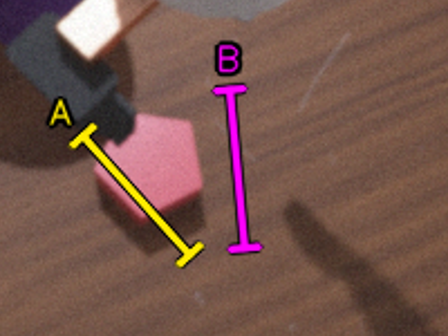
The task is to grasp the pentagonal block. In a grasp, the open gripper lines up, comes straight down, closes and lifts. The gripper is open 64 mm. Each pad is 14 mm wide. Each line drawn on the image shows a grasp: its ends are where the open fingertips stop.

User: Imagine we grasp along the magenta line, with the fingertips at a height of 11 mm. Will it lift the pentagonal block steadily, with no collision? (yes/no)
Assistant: no
